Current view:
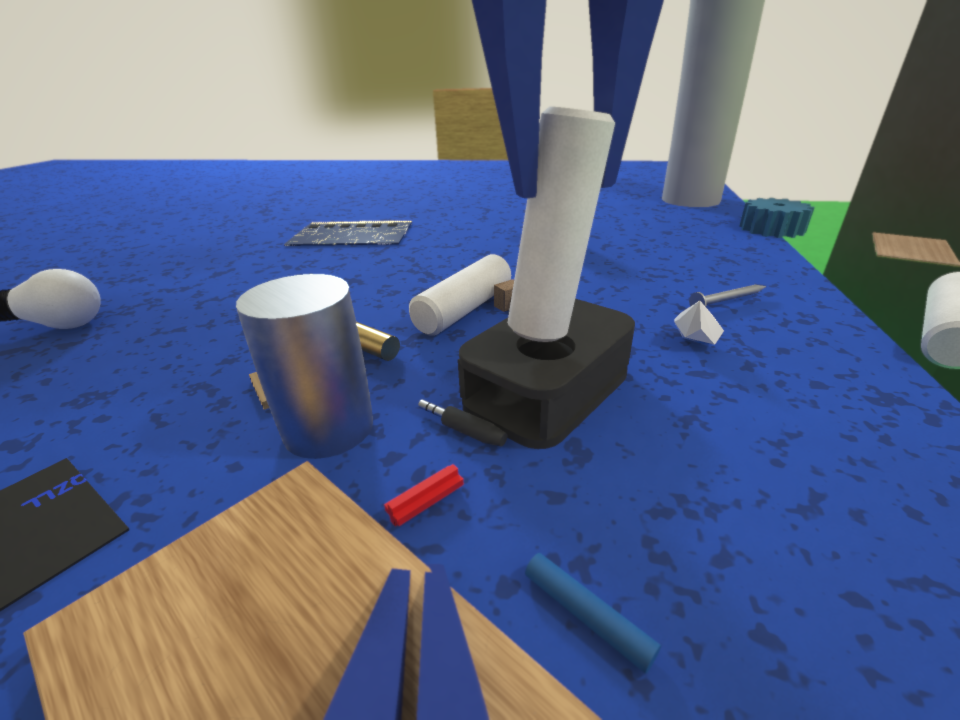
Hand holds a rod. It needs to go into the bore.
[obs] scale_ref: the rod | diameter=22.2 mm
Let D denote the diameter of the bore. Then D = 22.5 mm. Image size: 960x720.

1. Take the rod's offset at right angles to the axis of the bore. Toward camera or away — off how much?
3.9 mm toward the camera.
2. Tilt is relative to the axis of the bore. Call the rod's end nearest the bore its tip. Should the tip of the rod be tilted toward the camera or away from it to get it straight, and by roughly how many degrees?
Away from the camera, 6°
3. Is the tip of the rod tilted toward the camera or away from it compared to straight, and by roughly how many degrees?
Toward the camera, 6°
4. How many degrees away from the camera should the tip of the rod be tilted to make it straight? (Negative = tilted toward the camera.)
6°
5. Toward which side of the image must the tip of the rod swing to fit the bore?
Right
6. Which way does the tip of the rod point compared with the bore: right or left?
Left
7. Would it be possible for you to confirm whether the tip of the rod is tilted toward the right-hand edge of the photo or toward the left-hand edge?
It is tilted toward the left-hand edge.
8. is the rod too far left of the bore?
yes
